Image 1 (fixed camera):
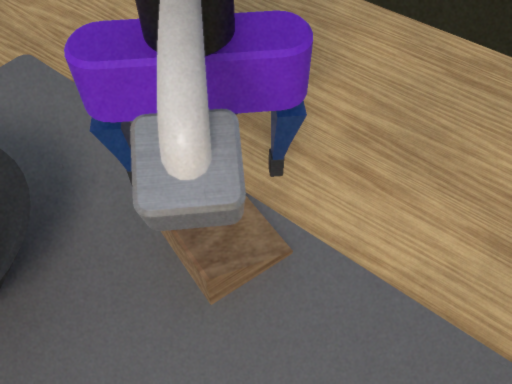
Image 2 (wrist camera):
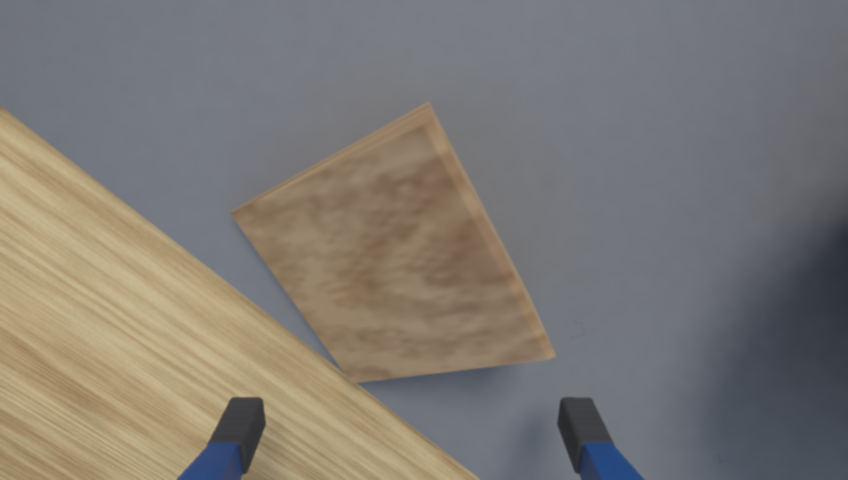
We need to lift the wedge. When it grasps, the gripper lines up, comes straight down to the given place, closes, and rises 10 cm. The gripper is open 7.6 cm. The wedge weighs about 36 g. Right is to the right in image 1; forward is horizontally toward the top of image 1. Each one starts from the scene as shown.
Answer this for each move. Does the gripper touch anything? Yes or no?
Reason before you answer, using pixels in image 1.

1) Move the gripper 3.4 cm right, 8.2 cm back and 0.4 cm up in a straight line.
Path of the gripper's tip: (208, 176) to (264, 298)
Height above the table: 2.1 cm to 2.5 cm
After 2.1 cm, a finger hits the wedge at (154, 210).
Answer: Yes

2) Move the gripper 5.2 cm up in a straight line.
Path of the gripper's tip: (208, 176) to (200, 116)
Height above the table: 2.1 cm to 7.2 cm
Nothing is in the way.
Answer: No
